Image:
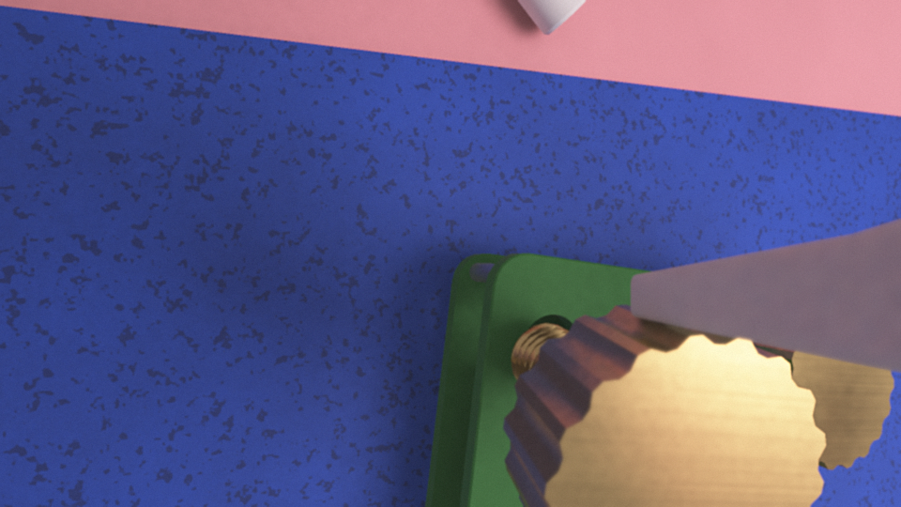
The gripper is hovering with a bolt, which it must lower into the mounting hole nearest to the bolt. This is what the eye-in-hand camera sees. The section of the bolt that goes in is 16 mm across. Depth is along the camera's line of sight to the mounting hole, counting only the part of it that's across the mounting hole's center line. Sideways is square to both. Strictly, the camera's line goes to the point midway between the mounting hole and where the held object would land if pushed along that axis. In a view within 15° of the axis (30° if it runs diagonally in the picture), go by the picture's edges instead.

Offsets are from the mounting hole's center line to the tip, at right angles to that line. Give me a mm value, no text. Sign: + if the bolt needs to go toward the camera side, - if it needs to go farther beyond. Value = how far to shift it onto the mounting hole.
-4.2
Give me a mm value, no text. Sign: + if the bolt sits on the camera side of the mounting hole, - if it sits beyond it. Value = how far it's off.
4.2
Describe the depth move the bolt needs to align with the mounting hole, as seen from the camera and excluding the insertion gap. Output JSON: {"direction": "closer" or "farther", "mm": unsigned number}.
{"direction": "farther", "mm": 4.2}
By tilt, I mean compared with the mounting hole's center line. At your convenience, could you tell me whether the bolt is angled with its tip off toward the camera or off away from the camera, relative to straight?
Away
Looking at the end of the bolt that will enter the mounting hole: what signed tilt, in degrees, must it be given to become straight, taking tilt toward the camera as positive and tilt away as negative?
6.4°
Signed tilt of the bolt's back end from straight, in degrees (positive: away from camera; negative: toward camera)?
-6.4°
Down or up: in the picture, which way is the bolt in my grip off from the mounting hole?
down
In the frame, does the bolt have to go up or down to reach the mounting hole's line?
It has to go up in the frame.
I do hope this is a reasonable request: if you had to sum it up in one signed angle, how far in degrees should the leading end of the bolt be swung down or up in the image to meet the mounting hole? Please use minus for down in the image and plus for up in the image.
-10.1°
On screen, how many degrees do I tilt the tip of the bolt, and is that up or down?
10.1°, down
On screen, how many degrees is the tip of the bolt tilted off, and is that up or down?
10.1°, up
